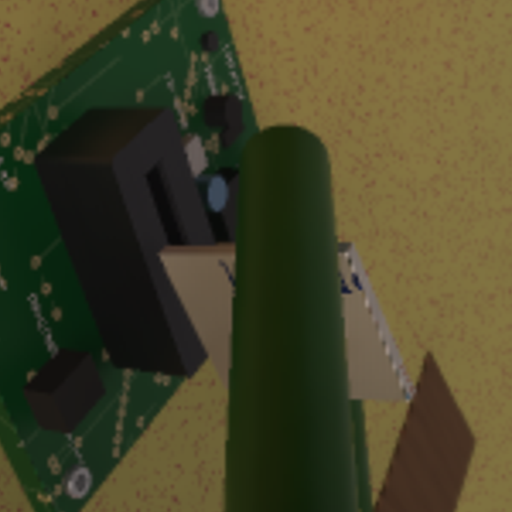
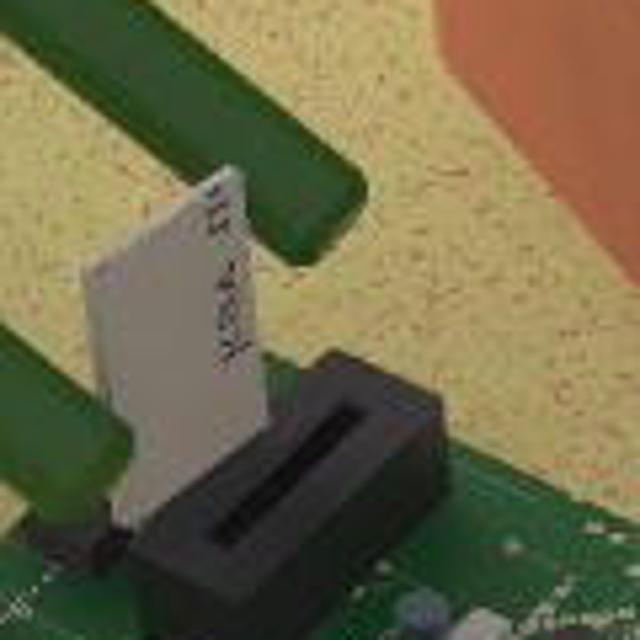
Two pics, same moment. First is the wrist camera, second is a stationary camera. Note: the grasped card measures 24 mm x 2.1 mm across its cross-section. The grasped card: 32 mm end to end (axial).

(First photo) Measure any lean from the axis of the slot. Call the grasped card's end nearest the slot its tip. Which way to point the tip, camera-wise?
Toward the camera.

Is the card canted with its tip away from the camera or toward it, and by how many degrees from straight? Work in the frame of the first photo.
Tip away from the camera, 10°

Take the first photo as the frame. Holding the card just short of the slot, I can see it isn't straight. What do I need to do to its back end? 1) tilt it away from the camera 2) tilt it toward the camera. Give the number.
1

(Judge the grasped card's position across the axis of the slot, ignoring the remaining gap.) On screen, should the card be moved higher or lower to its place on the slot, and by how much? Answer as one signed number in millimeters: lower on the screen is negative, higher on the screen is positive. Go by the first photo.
+10 mm

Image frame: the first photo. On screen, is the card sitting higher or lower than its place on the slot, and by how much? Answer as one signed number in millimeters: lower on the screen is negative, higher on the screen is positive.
-10 mm

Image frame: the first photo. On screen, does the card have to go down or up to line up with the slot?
Up

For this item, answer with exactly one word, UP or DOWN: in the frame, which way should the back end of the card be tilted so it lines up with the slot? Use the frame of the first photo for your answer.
DOWN

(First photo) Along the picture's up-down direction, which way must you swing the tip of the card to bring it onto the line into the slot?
Upward

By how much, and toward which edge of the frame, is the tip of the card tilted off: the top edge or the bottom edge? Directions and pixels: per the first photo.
3° toward the bottom edge
